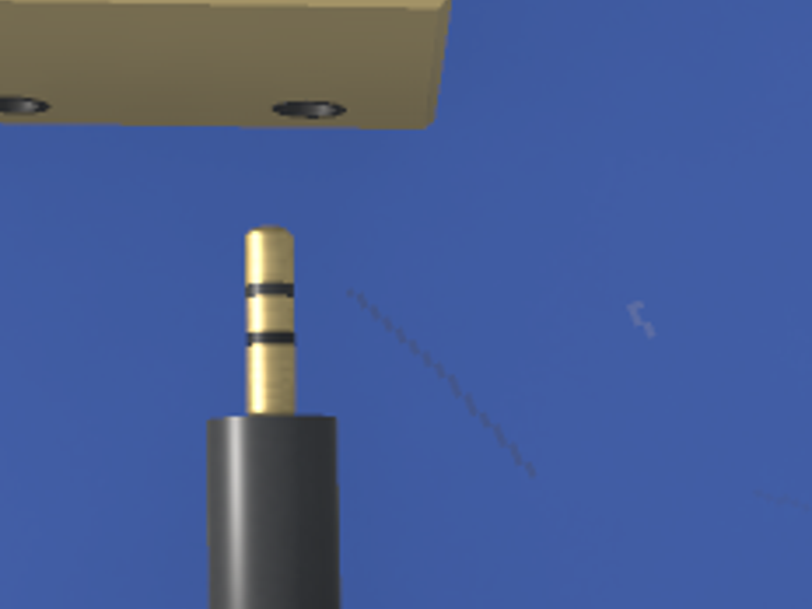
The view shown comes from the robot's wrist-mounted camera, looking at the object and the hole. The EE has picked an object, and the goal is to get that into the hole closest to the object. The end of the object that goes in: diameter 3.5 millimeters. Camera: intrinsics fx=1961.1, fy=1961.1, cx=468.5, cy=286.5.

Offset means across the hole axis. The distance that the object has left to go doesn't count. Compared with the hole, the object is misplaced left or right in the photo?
Left

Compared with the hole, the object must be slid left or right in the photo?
Right

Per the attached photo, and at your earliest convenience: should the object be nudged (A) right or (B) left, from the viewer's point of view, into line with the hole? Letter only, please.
A

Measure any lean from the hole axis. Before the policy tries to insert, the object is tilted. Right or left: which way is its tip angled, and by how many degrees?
Left, 2 degrees

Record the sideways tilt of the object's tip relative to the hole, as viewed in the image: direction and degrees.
Left, 2°
